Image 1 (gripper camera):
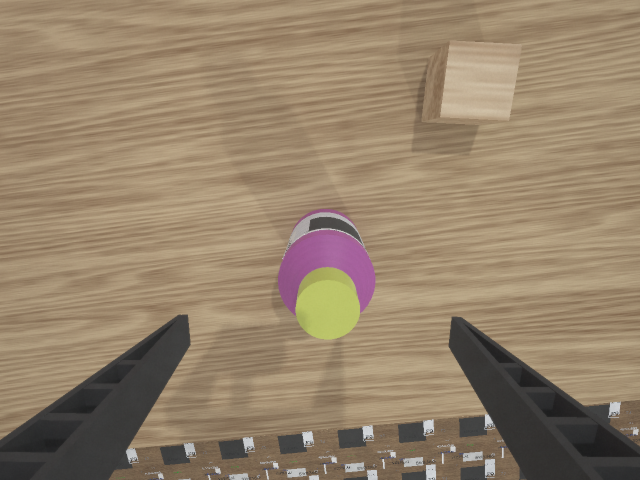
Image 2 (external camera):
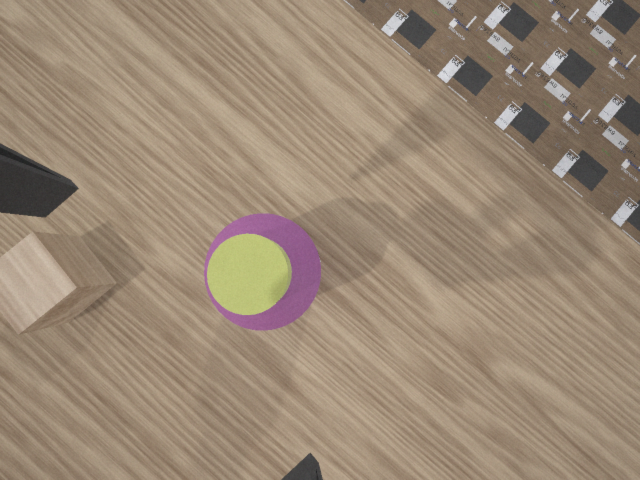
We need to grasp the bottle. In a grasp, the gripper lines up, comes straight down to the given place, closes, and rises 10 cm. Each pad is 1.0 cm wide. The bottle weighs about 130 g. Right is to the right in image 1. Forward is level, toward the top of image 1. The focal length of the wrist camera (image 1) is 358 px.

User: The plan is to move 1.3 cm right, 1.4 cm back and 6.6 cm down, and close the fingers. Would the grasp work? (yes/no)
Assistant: yes

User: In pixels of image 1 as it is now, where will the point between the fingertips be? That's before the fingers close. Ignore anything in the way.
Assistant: (346, 289)

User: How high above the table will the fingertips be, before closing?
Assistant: 8.9 cm

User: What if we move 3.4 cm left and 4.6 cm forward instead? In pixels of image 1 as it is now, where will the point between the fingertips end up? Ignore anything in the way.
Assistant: (196, 177)

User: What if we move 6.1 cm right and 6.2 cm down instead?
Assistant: (448, 266)

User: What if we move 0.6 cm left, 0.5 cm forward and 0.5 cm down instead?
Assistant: (301, 310)

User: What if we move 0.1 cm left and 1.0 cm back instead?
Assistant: (315, 359)

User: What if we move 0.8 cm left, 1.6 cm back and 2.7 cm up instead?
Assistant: (287, 444)

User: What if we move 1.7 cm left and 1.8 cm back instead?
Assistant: (266, 380)

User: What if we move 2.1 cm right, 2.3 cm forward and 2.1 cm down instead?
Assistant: (379, 241)
